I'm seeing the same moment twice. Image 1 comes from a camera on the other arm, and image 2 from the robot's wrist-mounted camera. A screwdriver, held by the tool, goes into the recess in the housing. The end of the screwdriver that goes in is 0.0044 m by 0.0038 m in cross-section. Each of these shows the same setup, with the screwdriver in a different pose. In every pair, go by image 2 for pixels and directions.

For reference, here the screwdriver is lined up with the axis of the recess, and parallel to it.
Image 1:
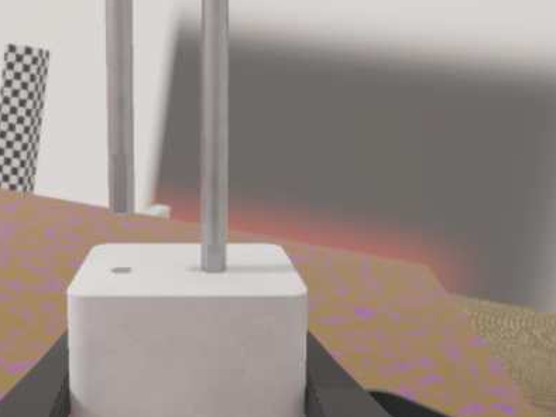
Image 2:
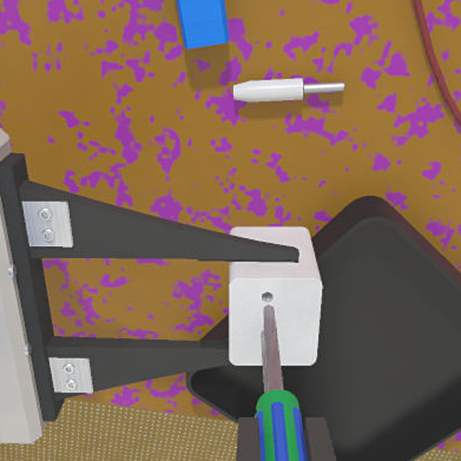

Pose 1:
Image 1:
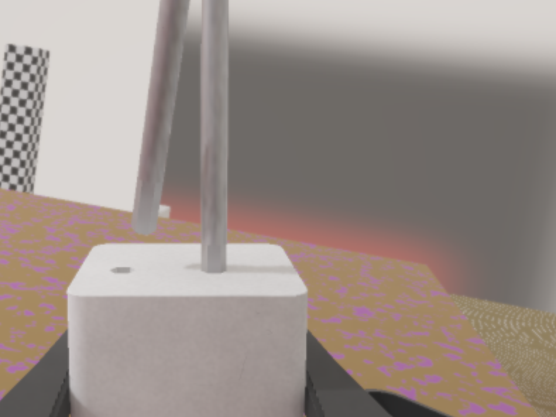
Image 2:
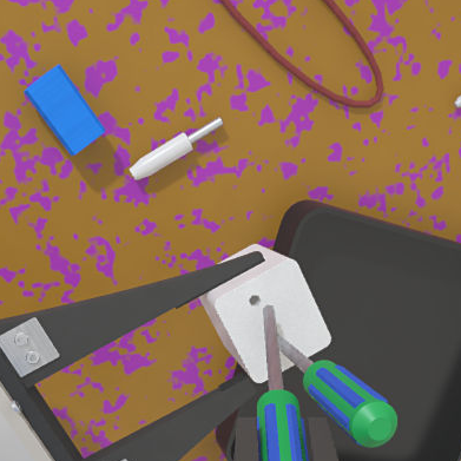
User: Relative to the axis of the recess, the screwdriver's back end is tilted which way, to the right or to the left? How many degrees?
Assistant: left, 12 deg

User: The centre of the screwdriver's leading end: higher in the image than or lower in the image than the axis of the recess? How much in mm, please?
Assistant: lower, 2.1 mm

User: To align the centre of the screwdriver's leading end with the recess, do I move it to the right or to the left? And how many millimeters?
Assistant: left, 3.4 mm

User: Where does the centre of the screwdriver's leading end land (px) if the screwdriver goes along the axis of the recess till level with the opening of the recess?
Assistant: (264, 306)

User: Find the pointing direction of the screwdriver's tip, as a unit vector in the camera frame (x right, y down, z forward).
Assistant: [0.00, -0.57, 0.82]

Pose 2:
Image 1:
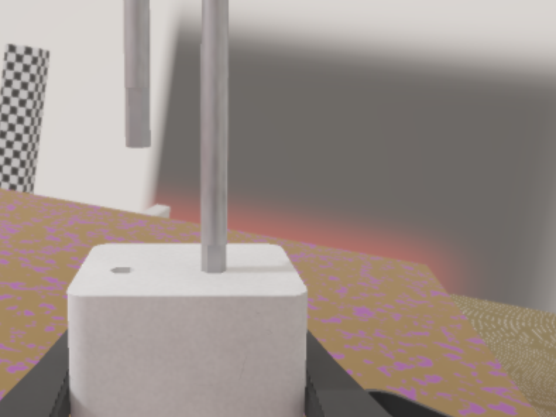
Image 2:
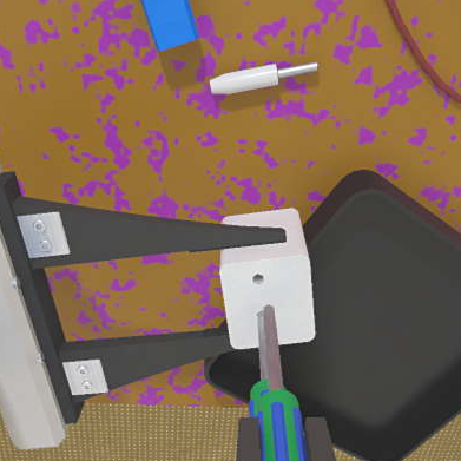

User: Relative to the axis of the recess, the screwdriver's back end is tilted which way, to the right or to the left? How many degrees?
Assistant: 0 deg

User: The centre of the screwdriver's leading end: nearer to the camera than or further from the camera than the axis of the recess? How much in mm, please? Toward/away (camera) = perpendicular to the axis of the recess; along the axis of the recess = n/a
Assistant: further, 2.5 mm

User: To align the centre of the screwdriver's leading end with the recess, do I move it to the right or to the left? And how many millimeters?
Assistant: left, 2.8 mm

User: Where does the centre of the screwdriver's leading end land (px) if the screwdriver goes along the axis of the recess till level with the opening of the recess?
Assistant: (266, 284)

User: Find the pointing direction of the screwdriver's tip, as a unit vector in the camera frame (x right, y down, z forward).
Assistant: [0.00, -0.57, 0.82]
